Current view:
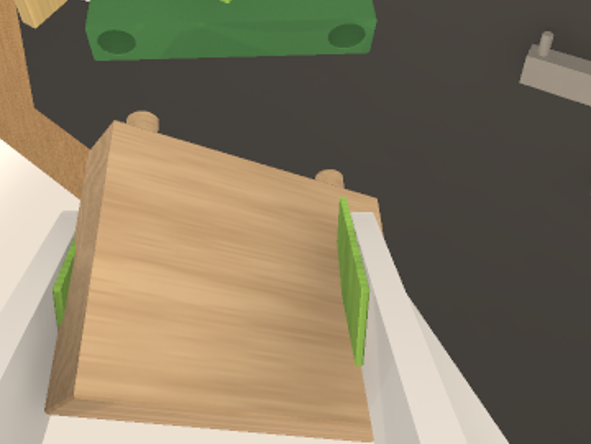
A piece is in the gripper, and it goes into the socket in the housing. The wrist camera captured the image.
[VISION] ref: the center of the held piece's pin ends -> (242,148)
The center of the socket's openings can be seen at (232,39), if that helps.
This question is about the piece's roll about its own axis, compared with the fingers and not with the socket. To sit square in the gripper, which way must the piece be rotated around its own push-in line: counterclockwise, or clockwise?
It must be rotated counterclockwise, by 31.5 degrees.
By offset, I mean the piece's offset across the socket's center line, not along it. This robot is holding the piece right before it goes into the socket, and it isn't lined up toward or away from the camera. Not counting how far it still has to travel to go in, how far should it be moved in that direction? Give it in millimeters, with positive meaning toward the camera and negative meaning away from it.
+20.7 mm
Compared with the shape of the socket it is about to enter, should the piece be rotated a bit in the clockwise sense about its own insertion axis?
No
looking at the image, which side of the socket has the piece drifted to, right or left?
right
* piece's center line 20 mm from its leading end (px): (243,241)
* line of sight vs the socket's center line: 49.1 degrees
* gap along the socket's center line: 0.0119 m
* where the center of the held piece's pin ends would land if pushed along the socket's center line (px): (240,101)
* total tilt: 1.2 degrees
